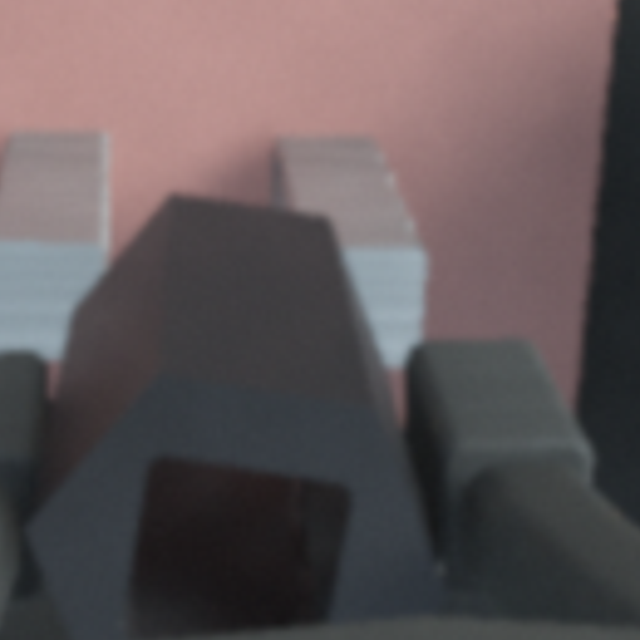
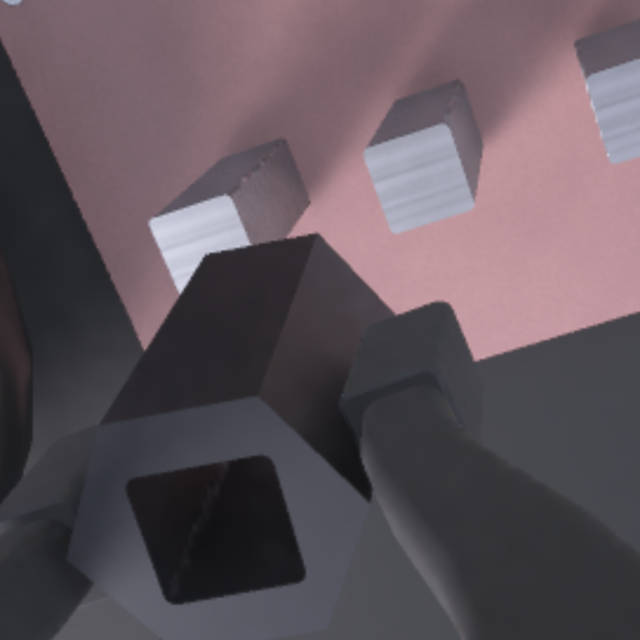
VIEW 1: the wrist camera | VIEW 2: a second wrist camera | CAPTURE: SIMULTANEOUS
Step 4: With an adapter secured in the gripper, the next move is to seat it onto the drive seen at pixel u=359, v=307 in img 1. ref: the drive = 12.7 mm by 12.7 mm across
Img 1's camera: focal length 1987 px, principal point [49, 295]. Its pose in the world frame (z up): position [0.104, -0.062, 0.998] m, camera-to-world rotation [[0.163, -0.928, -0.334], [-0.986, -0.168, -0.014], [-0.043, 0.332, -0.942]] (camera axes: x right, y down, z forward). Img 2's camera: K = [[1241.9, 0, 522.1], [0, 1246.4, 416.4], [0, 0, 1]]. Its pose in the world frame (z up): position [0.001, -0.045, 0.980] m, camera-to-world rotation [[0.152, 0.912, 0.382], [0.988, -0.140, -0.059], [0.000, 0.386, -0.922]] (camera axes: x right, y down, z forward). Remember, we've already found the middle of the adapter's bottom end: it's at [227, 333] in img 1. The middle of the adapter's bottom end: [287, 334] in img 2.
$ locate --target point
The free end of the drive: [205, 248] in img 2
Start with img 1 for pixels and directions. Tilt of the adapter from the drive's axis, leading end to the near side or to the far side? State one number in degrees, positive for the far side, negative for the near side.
3
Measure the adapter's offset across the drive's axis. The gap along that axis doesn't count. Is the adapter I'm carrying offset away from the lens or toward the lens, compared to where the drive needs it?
It's offset toward the lens.
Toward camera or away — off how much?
11.3 mm toward the camera.
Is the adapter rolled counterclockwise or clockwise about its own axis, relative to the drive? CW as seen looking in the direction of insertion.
clockwise
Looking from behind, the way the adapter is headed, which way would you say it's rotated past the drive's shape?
Clockwise.
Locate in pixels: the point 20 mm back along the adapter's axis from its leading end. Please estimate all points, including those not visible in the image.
[229, 412]
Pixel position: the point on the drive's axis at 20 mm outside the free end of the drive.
[382, 380]
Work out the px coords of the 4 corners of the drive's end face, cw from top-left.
[300, 247], [426, 250], [418, 367], [294, 364]
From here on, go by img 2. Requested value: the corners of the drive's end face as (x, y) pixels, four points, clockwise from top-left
[147, 220], [229, 193], [263, 276], [183, 301]
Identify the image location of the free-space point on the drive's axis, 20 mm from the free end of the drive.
[169, 289]
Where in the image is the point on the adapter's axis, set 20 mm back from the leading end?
[264, 400]
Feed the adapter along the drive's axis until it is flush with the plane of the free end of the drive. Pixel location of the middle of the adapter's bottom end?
[323, 268]
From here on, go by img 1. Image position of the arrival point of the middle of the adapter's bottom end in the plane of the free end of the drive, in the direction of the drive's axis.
[215, 231]
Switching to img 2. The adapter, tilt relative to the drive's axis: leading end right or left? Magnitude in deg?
left, 3°
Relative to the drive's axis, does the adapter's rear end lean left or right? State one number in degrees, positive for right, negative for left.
3
